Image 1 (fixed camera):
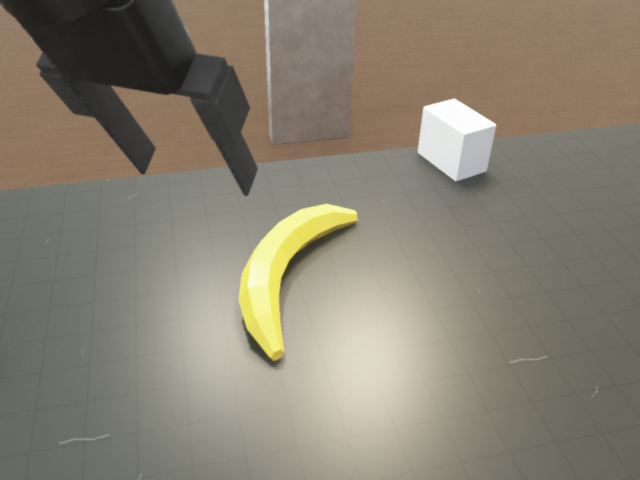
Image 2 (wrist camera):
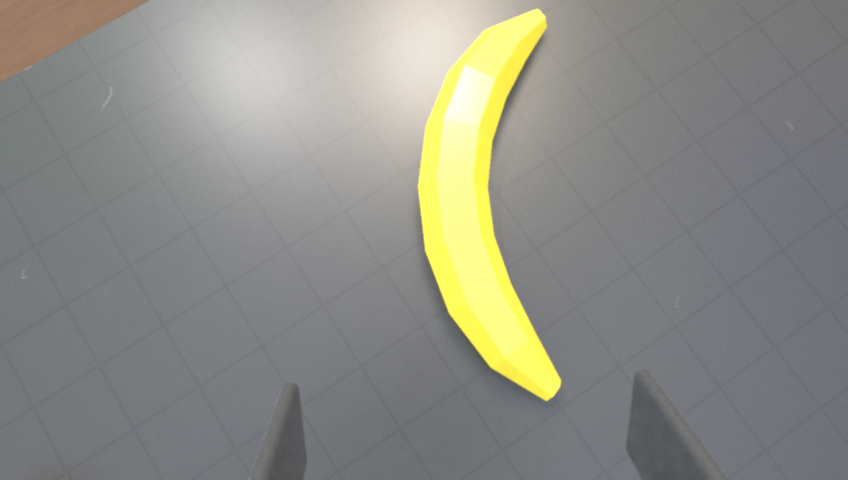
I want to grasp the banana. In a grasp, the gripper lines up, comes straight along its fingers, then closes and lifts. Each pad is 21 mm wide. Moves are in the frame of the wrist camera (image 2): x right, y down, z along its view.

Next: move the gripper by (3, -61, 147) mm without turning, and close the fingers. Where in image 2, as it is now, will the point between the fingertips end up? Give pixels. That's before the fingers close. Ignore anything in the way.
(449, 187)

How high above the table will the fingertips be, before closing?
14 mm

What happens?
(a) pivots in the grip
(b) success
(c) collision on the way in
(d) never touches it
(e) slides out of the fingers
b
